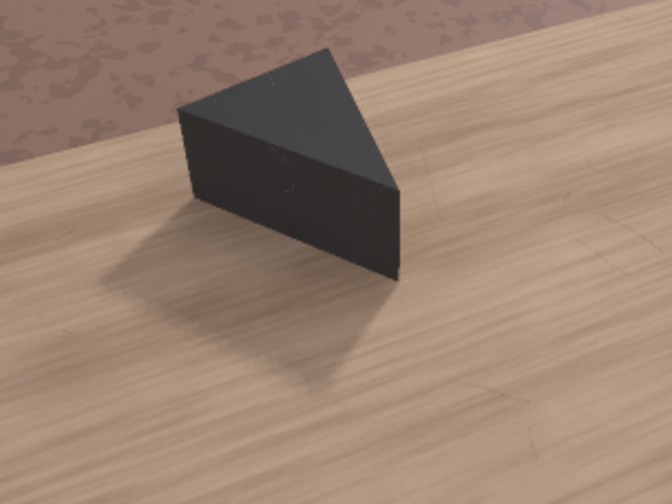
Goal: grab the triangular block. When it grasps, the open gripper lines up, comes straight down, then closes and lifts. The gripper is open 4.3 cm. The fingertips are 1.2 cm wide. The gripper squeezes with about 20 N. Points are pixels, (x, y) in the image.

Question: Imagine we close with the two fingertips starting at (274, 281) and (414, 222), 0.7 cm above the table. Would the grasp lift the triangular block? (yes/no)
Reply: yes
